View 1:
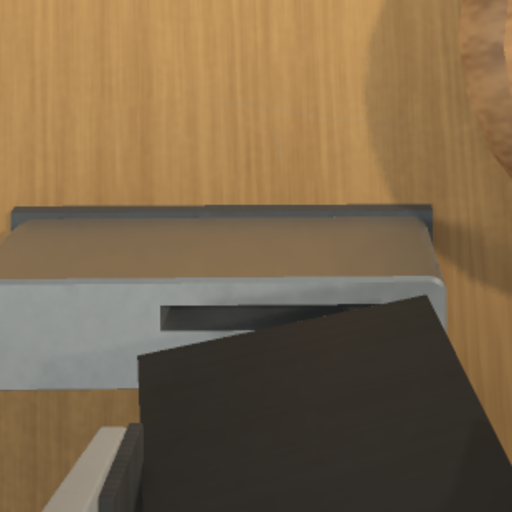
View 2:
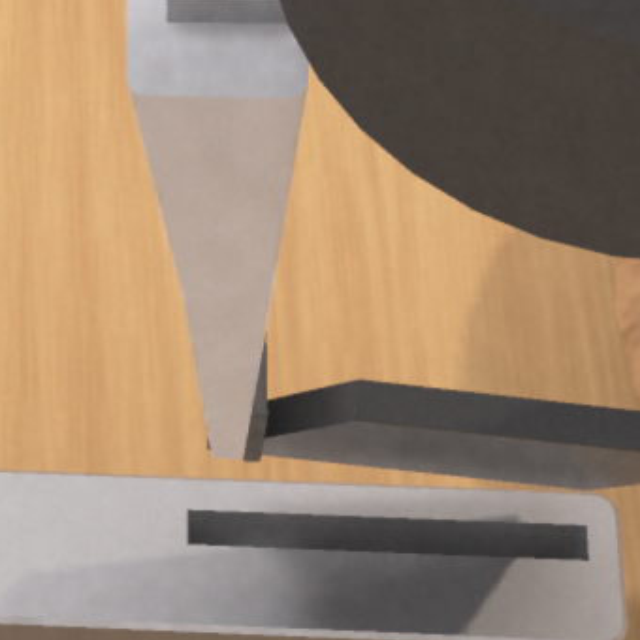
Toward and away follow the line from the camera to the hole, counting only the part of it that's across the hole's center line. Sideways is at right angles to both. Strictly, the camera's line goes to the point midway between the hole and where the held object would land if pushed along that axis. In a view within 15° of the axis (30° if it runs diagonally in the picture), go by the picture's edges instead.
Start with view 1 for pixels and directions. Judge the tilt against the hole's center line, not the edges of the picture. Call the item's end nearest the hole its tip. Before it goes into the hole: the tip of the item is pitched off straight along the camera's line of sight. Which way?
Toward the lens
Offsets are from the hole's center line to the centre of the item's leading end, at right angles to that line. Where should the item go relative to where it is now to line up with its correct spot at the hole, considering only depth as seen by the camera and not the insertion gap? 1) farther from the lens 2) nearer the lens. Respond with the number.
1
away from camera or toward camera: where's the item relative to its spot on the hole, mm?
toward camera, 6.1 mm
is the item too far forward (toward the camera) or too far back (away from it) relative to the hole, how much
too far forward, 6.1 mm
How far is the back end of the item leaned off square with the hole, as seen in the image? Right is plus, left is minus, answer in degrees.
17.3°
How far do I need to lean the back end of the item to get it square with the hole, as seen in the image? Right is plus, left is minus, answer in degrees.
-17.3°
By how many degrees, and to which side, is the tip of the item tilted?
17.3° to the left
